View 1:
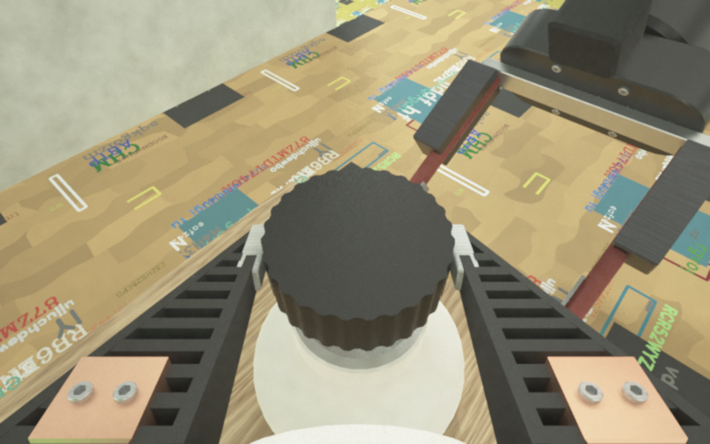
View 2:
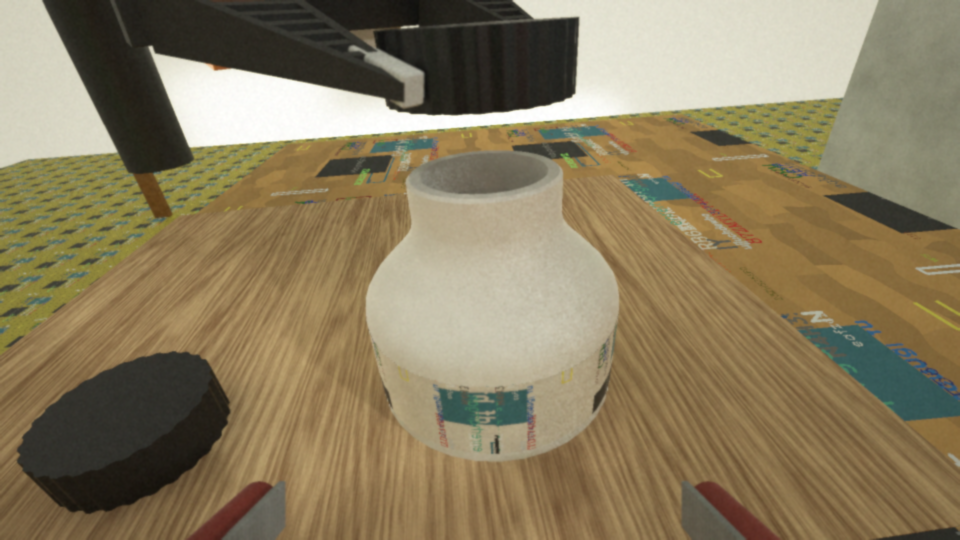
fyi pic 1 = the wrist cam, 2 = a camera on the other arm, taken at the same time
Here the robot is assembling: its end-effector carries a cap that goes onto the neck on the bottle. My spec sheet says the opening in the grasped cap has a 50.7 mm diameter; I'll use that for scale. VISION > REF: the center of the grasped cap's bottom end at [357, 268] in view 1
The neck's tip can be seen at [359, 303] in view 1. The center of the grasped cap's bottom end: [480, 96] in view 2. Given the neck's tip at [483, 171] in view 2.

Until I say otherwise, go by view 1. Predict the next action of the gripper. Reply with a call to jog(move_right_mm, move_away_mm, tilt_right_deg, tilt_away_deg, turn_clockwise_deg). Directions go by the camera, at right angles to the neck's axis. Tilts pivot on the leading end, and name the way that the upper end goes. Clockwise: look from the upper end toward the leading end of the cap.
jog(0.4, -0.1, 0, 0, 0)
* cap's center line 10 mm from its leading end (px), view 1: [357, 249]
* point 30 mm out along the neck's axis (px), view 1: [359, 253]
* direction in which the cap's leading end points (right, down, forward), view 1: [0.00, 0.65, 0.76]
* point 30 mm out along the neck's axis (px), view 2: [477, 66]
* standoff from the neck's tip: 22 mm
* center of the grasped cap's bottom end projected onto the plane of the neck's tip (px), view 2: [484, 170]
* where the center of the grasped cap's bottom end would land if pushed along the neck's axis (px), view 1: [357, 302]
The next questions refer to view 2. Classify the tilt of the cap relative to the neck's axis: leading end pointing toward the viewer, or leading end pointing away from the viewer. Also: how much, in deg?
0°
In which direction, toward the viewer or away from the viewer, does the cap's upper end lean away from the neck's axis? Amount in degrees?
0°
